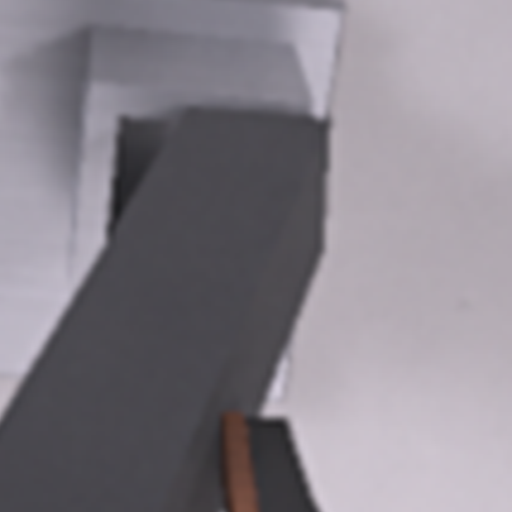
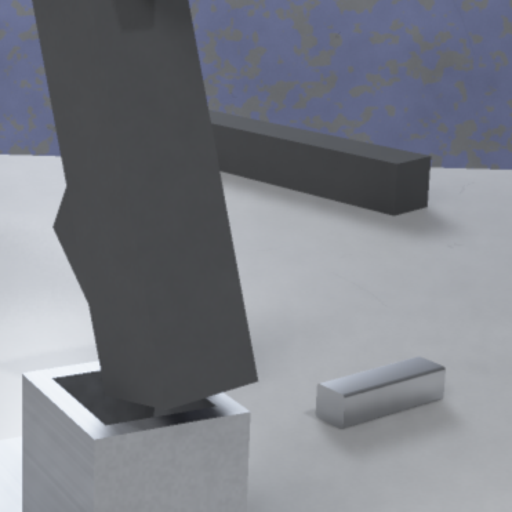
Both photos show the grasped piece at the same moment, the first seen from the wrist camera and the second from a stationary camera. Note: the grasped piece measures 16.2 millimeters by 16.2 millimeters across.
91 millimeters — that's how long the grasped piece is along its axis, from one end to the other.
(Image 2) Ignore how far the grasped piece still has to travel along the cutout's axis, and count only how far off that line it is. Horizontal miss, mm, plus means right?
7.1 mm
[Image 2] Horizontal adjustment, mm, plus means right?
-7.1 mm
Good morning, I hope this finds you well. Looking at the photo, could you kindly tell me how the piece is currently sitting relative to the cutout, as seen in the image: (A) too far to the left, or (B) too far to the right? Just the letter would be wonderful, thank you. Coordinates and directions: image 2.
B
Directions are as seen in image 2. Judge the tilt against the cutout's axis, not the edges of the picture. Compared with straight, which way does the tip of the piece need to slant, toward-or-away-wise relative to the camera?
Away from the camera
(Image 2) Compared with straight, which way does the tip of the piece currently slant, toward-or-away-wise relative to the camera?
Toward the camera
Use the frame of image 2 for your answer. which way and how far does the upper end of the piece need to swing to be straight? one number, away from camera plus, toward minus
-9.8°
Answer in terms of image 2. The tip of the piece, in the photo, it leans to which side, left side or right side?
right
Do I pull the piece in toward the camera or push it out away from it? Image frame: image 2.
Push it out away from the camera, 4.1 mm.
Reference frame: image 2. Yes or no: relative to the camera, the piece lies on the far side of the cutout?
No
